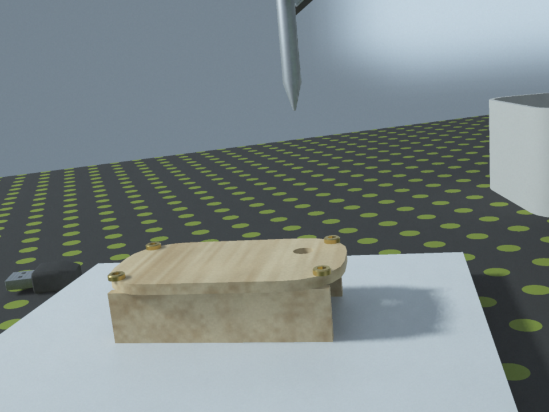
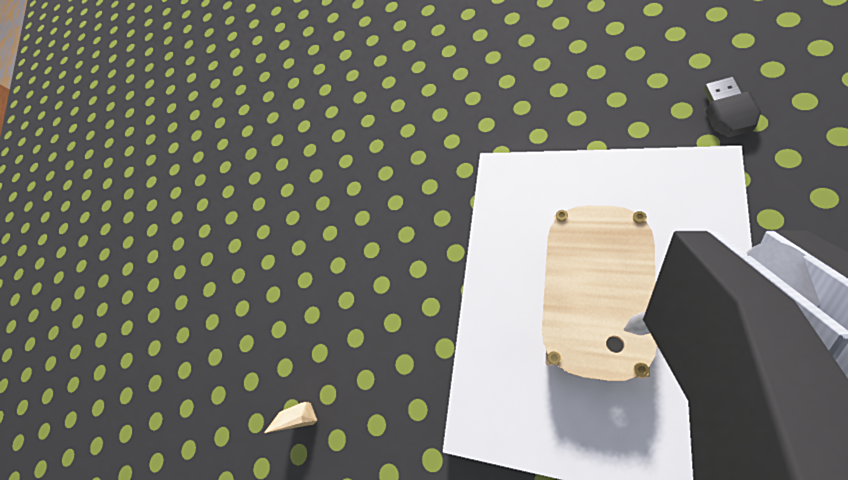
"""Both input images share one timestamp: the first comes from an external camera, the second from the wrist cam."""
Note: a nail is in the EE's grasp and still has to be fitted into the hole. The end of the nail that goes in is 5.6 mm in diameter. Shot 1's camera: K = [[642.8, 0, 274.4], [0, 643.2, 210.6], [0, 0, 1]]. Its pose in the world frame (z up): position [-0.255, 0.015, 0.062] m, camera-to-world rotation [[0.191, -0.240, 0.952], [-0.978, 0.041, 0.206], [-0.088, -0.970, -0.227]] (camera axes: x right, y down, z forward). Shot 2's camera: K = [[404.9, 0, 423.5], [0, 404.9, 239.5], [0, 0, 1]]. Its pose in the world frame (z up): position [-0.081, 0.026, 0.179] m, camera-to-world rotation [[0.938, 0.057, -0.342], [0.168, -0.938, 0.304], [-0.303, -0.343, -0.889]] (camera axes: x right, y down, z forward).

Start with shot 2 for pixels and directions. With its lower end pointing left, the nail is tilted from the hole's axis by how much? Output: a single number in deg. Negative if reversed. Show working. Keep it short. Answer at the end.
Lower end at [624, 329]
50 mm back along its center line: [756, 285]
If it were straight, that would be at [662, 289]
The difference has a component of 98.2 px right
At about 6.48 px/mm, that's 98.2 / 6.48 = 15.2 mm
Its upper end leans asin(15.2 / 50) = 18° that way, so its lower end points left
Answer: 18
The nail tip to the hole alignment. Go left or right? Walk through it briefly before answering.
Lower end at [624, 329], hole at [615, 344]
Gap along the axis ≈ 44.0 mm
Pushed straight in, it lands at [609, 346]
Its miss has a component of 6.4 px left
Scale that way ≈ 2.8 px/mm
Offset = 6.4 / 2.8 = 2.3 mm
Answer: Right
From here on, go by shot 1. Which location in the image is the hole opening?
[303, 250]
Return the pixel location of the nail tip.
[294, 110]
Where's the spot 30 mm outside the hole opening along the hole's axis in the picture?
[295, 156]
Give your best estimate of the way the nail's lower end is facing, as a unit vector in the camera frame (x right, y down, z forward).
[0.08, 0.99, -0.08]
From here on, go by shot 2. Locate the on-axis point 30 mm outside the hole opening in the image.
[626, 333]
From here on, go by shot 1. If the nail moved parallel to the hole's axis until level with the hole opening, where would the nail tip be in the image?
[306, 252]
